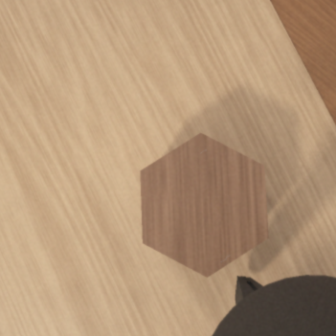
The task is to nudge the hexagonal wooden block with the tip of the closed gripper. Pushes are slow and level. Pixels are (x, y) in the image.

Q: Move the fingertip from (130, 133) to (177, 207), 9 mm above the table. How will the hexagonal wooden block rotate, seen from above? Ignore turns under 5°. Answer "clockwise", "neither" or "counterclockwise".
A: counterclockwise

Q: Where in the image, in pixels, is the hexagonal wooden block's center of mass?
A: (202, 204)

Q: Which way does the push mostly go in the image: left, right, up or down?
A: down
